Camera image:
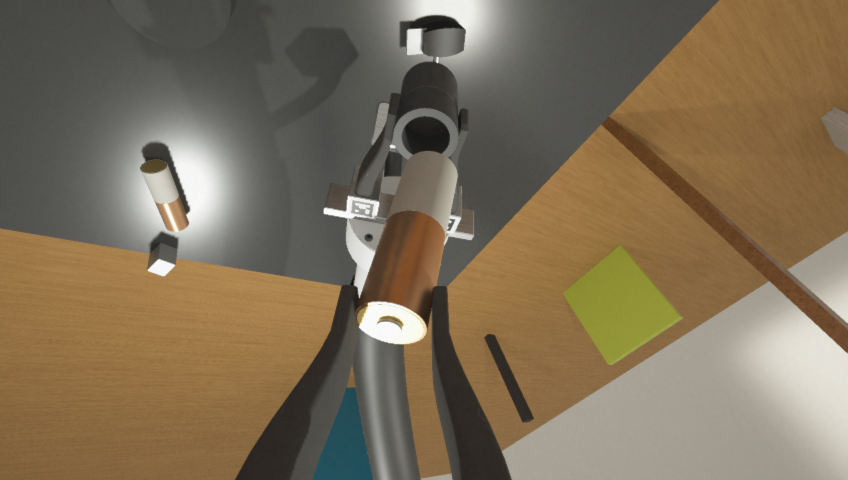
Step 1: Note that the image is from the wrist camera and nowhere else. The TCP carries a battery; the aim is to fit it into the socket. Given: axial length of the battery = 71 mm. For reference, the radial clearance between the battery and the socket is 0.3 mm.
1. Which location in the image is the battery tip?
(430,173)
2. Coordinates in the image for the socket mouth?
(425,138)
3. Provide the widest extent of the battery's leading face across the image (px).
53 px
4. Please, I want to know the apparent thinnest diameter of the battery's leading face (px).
43 px
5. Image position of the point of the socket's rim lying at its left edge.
(401,136)
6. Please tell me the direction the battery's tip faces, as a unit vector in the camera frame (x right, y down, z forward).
[0.18, -0.73, 0.66]
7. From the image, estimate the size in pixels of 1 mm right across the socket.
2.3
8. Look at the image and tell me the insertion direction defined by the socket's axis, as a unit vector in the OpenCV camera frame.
[0.05, -0.75, 0.66]
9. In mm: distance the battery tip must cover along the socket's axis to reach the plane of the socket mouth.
28 mm
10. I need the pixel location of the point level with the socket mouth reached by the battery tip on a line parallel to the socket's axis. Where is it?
(433,133)
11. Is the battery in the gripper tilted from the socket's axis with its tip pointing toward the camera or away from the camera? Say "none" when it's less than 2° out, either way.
none
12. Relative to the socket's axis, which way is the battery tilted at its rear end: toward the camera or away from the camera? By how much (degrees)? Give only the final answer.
0°
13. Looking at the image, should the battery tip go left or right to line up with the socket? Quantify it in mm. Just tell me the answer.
Left, 3 mm
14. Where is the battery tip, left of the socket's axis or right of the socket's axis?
Right
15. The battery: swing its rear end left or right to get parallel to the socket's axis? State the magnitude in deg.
Right, 7°
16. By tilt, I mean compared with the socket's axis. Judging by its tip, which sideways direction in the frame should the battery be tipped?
Left
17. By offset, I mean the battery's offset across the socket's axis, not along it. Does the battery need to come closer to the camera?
No.
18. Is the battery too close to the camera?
Yes.
